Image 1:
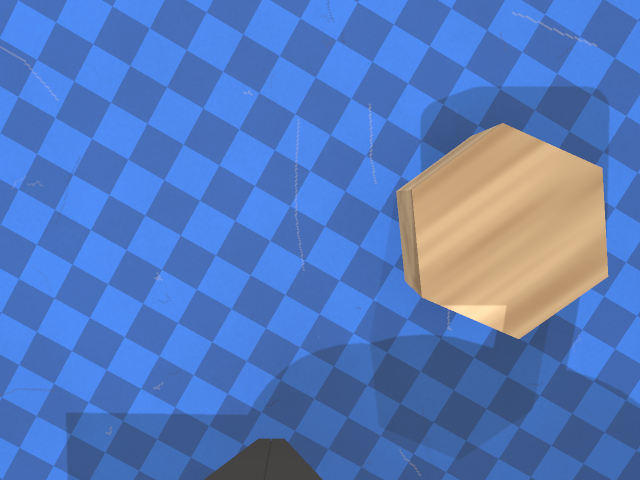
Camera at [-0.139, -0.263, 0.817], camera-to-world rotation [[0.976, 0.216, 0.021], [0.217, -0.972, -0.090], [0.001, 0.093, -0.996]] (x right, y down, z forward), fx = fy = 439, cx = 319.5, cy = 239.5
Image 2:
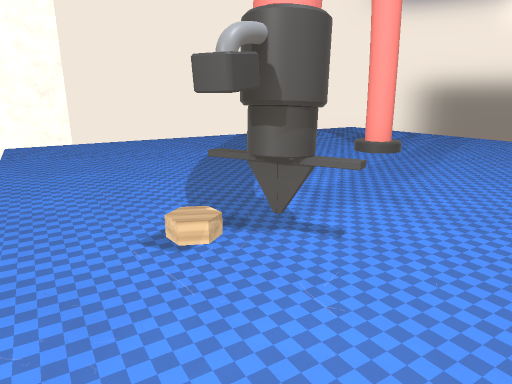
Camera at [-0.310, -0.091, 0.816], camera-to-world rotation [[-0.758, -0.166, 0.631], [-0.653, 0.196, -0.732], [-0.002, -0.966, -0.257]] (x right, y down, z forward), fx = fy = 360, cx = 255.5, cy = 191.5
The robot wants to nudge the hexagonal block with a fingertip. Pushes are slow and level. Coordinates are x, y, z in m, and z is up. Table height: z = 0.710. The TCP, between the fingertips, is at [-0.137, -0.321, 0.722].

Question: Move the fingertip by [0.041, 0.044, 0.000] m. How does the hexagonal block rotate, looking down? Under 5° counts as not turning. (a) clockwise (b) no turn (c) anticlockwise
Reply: c

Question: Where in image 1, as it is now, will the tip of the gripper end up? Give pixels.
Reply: [493, 305]

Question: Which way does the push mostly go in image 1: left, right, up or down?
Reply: right

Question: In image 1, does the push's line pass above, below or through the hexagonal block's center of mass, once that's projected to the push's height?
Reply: Below it
